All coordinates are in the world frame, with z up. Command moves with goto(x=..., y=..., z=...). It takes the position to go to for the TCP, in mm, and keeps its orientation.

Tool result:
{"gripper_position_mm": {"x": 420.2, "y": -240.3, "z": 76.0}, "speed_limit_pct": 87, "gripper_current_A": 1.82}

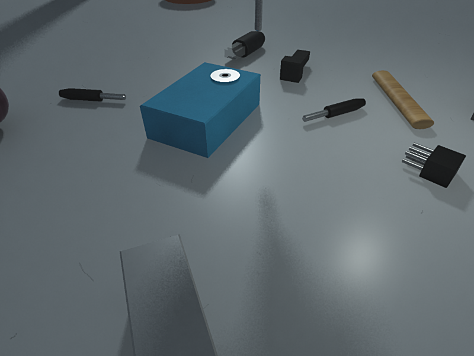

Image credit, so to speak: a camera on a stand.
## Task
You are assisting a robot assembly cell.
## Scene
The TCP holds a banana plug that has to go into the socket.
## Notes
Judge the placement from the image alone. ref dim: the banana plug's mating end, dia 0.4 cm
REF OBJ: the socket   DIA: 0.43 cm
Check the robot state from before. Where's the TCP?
{"x": 420.2, "y": -240.3, "z": 76.0}
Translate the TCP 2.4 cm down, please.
goto(x=420.2, y=-240.3, z=52.0)
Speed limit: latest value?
87%
